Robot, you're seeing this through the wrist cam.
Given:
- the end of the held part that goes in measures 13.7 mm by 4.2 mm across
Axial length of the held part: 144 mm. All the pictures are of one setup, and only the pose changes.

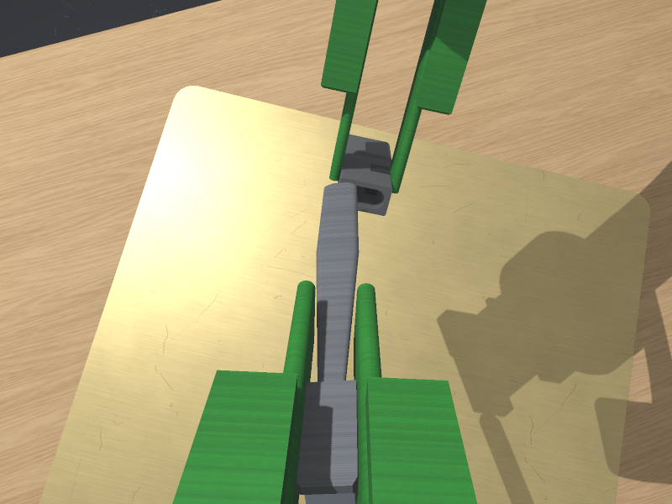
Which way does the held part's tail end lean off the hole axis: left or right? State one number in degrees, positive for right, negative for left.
1.3
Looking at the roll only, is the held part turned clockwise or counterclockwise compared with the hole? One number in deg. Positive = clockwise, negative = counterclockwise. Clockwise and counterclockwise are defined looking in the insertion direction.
-16.3
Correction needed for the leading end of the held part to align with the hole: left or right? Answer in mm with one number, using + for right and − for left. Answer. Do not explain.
10.0
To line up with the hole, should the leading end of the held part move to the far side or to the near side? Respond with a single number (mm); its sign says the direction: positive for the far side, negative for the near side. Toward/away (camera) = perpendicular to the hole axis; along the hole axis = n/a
7.6
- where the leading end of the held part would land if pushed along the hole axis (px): (341, 179)

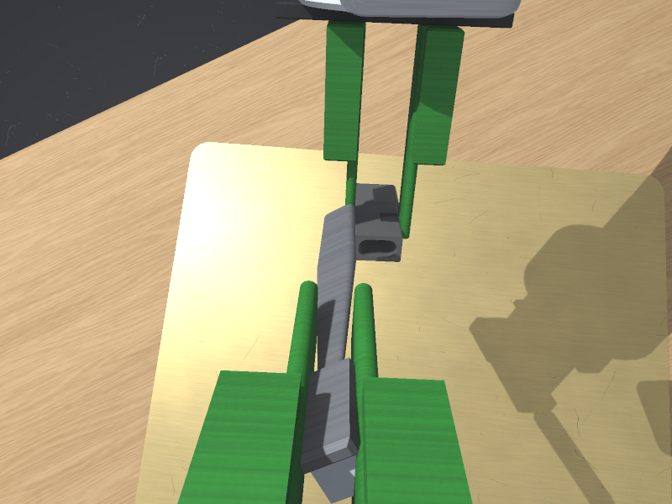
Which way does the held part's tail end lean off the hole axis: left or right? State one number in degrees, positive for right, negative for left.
0.5
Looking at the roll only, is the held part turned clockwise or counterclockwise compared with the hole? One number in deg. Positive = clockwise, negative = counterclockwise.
-28.7
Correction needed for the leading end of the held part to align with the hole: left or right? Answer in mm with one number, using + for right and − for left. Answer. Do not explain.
16.5
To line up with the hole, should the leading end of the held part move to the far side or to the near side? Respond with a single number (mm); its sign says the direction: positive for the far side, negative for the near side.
27.2
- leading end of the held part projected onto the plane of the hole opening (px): (340, 197)

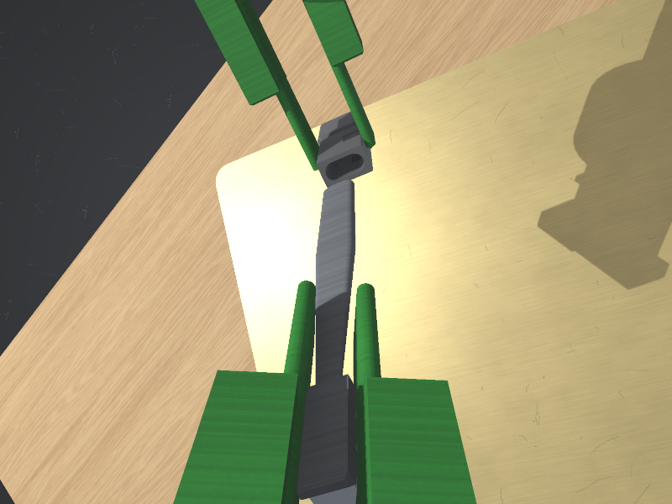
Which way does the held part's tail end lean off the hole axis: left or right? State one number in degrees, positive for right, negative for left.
0.0
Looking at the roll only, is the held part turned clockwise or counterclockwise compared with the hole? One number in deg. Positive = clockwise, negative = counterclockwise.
0.0
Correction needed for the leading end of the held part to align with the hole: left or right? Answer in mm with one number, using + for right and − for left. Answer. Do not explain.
2.2
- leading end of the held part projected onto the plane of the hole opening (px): (340, 167)

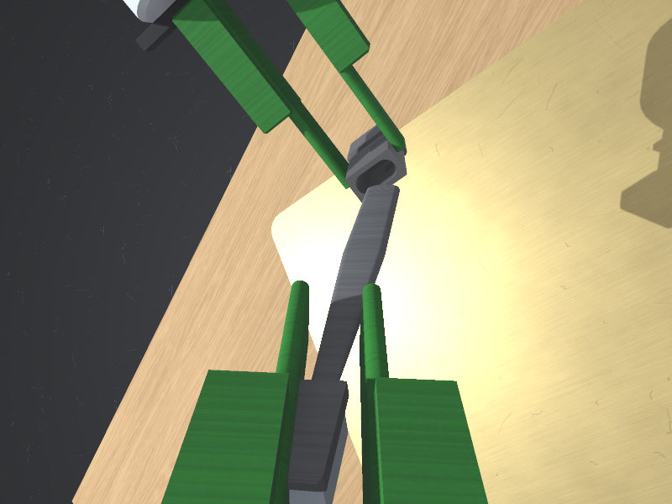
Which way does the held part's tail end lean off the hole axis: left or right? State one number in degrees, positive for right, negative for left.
-6.4
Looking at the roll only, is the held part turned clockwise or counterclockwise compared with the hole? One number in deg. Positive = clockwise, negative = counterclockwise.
30.6
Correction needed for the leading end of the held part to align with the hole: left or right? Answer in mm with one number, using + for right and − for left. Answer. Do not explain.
-3.6
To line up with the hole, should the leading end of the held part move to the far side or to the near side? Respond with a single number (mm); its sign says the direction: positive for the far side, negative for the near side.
-3.7
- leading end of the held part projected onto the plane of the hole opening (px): (384, 185)
